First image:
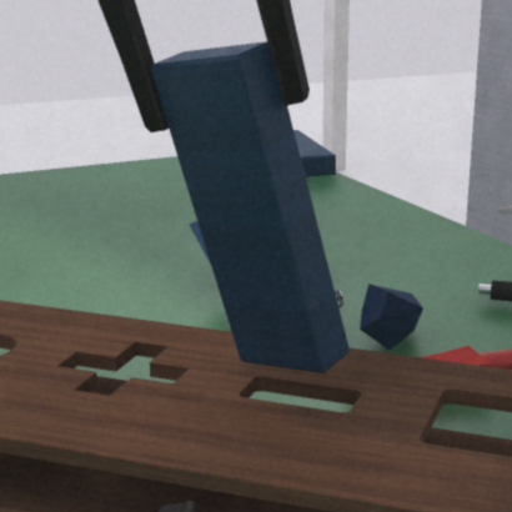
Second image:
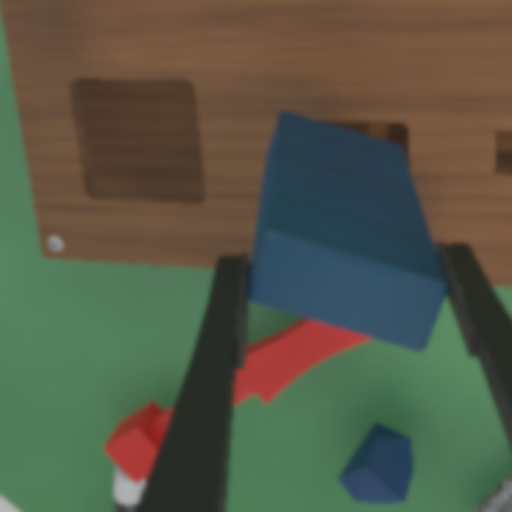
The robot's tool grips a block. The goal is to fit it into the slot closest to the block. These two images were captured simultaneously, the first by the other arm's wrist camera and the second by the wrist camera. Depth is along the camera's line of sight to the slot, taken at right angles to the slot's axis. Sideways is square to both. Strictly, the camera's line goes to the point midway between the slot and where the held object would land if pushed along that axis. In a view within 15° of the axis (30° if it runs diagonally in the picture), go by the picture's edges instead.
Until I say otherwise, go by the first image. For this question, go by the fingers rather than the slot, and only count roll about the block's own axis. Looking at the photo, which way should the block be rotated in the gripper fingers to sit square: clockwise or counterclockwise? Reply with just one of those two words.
counterclockwise

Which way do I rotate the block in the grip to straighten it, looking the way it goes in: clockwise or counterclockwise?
counterclockwise

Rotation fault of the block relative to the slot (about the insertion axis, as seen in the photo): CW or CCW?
CW

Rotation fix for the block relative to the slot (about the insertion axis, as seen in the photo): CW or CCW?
CCW

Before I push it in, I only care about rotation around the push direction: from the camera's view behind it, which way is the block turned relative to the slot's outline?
Clockwise

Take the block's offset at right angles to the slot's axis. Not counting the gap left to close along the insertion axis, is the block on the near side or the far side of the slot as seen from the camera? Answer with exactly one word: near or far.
near

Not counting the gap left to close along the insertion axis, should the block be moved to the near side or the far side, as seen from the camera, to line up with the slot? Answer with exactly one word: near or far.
far

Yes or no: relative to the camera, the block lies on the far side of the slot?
No

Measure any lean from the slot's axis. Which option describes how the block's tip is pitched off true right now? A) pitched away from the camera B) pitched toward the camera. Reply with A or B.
A

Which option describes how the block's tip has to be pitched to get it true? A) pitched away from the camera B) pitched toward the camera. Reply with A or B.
B

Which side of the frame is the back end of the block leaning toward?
Left

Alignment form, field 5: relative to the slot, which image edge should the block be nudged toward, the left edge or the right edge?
Right edge
